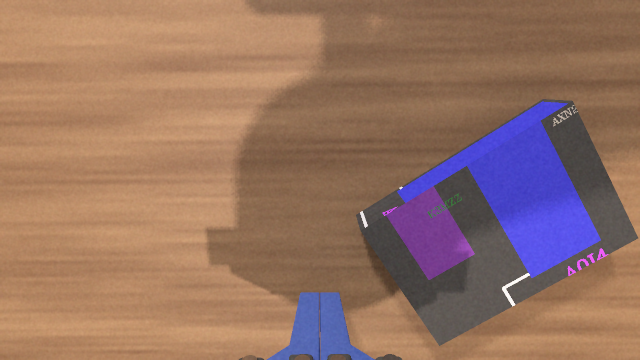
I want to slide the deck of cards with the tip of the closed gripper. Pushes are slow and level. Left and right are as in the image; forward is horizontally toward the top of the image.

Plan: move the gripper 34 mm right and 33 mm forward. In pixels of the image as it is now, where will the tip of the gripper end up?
(409, 229)

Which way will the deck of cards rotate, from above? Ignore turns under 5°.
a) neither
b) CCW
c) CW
c
